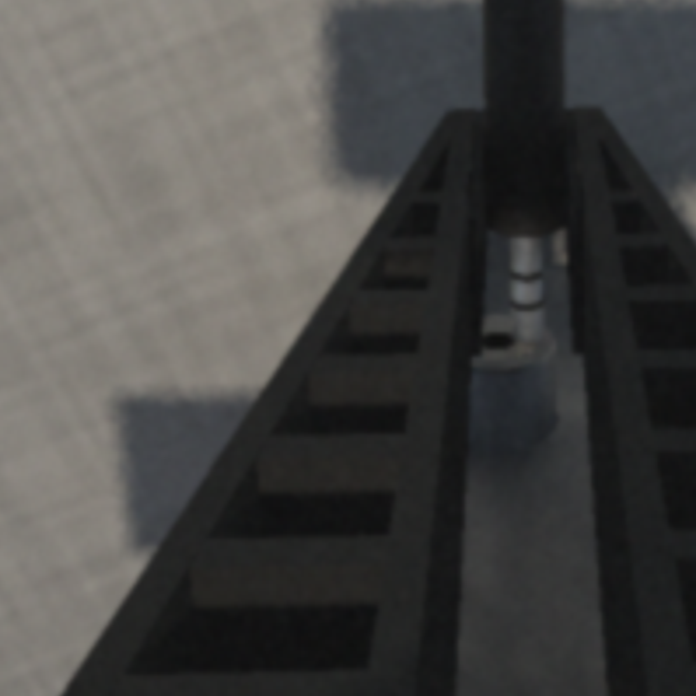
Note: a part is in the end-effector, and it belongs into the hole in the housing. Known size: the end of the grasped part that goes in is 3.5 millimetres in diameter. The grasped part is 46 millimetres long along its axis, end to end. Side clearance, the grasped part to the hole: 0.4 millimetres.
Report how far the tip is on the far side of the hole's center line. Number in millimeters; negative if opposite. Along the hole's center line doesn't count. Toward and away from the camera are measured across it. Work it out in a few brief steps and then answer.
Tip at (527, 339), hole at (497, 341)
Gap along the axis ≈ 0.2 mm
Pushed straight in, it lands at (527, 340)
Its miss has a component of 0.2 px farther from the camera
Scale that way ≈ 4.42 px/mm
Offset = 0.2 / 4.42 = 0.0 mm
=> 0.0

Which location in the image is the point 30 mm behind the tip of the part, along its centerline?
(524, 81)

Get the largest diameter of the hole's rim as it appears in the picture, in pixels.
38 px

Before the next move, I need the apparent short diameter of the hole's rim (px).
19 px

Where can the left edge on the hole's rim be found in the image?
(478, 341)

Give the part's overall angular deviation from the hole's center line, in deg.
0°
